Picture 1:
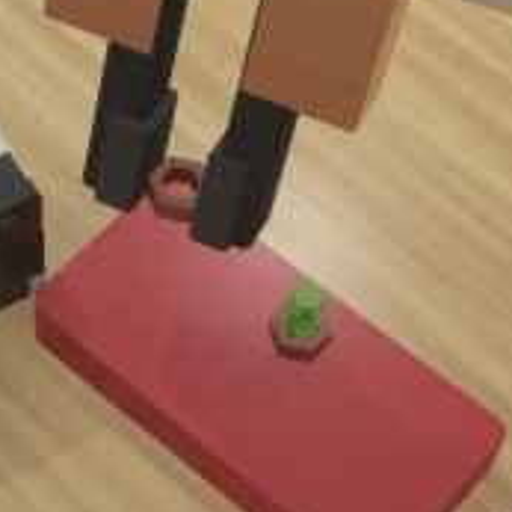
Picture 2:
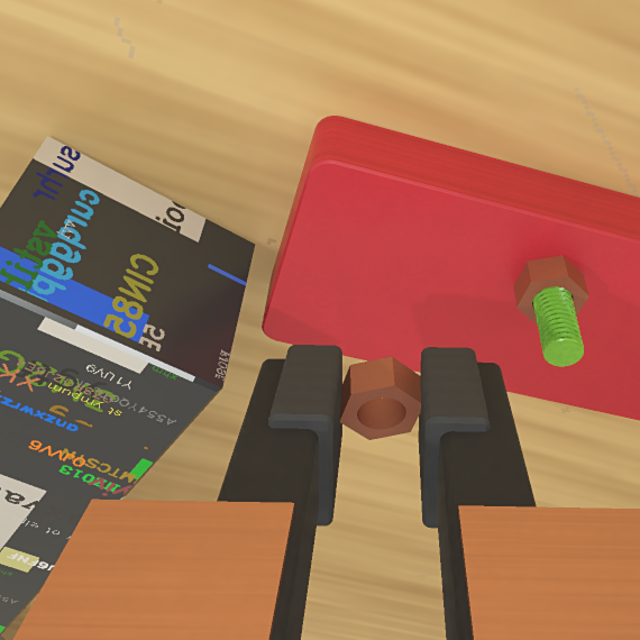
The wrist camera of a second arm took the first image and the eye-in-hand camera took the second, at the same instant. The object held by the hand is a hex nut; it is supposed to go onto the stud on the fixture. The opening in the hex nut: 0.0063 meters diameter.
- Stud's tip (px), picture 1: [308, 294]
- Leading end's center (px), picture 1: [177, 197]
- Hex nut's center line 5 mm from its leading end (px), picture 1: [180, 182]
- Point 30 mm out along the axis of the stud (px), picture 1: [328, 197]
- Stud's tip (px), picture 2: [563, 353]
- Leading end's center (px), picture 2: [379, 382]
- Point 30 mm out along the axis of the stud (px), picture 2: [606, 551]
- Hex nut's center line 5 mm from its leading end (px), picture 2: [381, 413]
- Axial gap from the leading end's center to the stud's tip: 8.4 mm
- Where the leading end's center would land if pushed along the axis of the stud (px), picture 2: [380, 336]
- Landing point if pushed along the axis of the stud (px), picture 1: [175, 224]
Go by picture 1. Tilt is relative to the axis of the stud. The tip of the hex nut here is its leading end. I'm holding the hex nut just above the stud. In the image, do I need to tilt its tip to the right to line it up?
Yes
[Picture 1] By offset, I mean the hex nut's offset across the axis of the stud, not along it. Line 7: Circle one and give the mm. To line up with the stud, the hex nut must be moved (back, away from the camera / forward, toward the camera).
Forward, toward the camera, 10.2 mm
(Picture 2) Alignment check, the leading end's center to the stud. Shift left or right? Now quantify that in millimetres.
Right, 25.5 mm
